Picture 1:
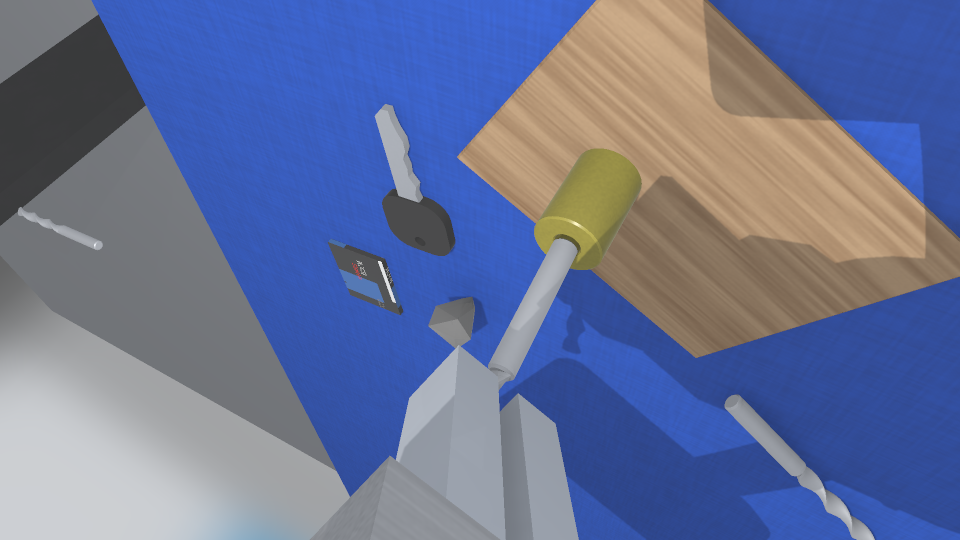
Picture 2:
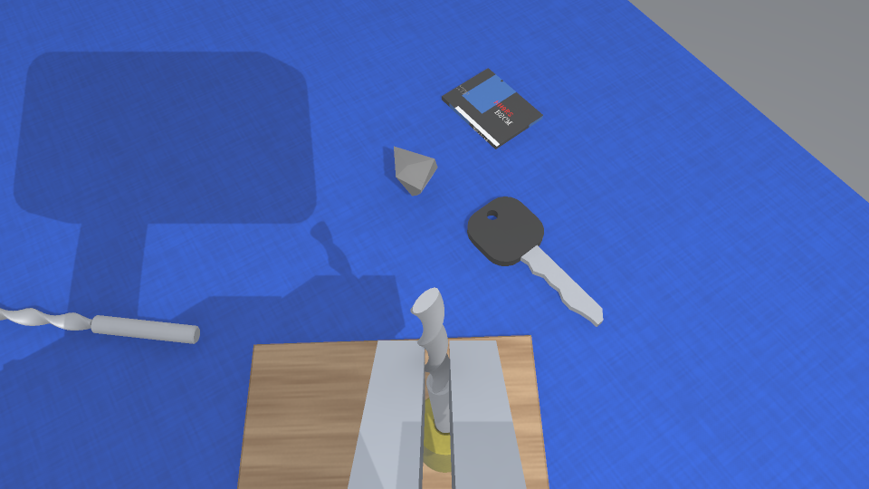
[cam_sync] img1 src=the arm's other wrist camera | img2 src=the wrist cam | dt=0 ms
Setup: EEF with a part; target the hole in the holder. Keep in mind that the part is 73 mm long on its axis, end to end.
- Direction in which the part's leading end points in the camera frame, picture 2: [0.06, 0.51, 0.86]
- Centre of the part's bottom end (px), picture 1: [566, 245]
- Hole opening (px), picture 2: [445, 422]
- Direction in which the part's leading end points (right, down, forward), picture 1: [0.44, -0.74, 0.51]
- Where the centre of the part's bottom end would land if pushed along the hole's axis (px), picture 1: [566, 244]
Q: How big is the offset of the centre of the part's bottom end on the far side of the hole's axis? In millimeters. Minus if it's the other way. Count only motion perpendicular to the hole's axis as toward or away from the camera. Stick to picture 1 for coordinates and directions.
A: 0
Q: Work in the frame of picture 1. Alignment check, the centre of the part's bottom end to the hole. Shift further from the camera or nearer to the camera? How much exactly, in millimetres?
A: 0 mm
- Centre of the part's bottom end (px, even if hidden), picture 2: [446, 422]
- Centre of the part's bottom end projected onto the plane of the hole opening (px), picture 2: [446, 422]
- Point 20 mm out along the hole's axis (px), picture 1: [524, 316]
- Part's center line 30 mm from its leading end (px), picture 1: [506, 361]
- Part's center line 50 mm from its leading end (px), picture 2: [434, 352]
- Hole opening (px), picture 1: [566, 245]
